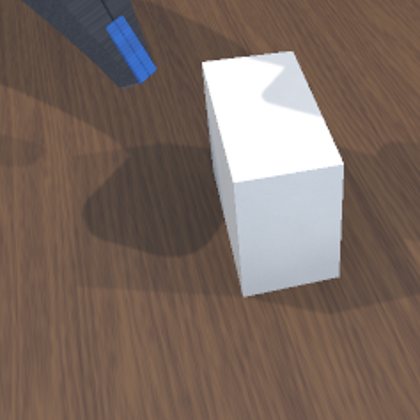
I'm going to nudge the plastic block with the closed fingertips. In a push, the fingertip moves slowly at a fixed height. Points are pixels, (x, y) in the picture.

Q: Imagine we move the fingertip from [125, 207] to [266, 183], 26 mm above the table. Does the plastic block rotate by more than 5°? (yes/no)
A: yes
